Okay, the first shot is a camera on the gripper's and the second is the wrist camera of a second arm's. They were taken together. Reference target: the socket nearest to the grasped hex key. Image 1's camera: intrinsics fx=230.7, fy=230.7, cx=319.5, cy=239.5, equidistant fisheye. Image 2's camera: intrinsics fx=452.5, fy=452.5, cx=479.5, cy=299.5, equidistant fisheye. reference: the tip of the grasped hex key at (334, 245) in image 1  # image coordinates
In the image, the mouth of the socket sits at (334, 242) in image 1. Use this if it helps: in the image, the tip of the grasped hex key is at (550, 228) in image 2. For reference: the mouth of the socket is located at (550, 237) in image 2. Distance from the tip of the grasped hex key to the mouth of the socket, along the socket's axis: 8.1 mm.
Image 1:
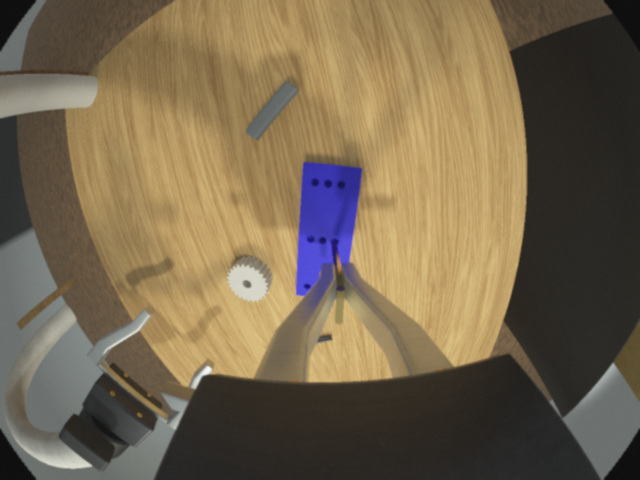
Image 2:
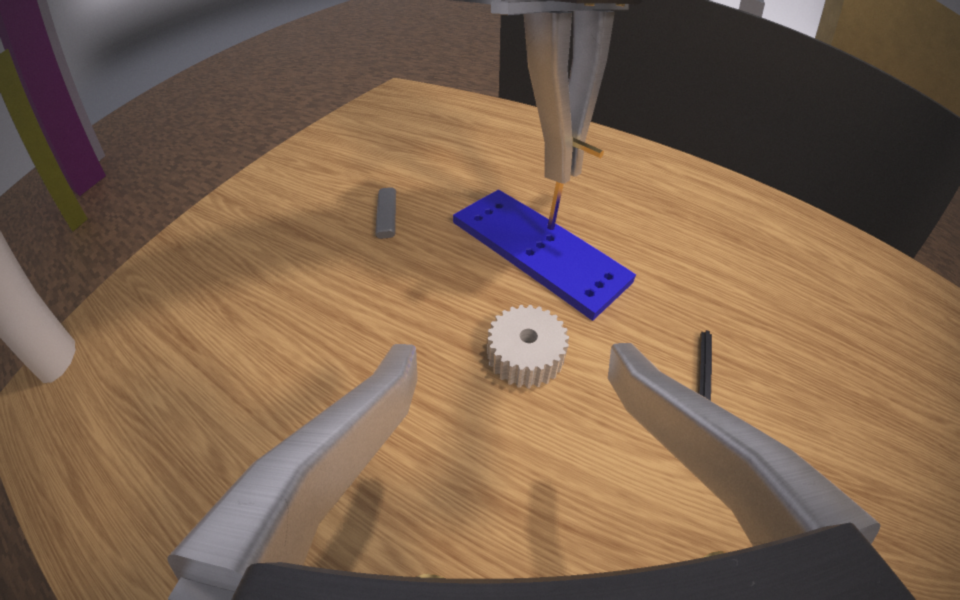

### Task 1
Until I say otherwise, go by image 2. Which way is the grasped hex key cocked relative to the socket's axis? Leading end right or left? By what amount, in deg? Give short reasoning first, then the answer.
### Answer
Leading end at (550, 228)
30 mm back along its center line: (558, 189)
If it were straight, that would be at (555, 190)
The difference has a component of 2.6 px right
At about 1.63 px/mm, that's 2.6 / 1.63 = 1.6 mm
Its rear end leans asin(1.6 / 30) = 3° that way, so its leading end points left
Answer: left, 3°
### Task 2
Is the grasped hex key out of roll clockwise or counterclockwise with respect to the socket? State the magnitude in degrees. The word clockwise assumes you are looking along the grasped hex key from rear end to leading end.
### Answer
Unclear from this view: probably between 14° clockwise and 23° counterclockwise. A closer look or another angle would help.
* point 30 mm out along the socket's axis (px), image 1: (333, 258)
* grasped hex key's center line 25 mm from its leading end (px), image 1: (336, 259)
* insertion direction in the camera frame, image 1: [0.09, -0.38, 0.92]
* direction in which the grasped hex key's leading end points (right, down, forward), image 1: [0.00, -0.39, 0.92]
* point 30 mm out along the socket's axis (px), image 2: (555, 201)
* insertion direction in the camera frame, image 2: [0.00, 0.66, 0.75]
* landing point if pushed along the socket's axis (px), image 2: (549, 237)
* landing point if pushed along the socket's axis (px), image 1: (334, 241)
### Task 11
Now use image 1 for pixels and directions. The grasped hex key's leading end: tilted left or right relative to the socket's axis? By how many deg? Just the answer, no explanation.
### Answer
left, 5°
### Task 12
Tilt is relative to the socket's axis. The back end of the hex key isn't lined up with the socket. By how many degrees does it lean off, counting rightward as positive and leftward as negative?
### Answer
+5°
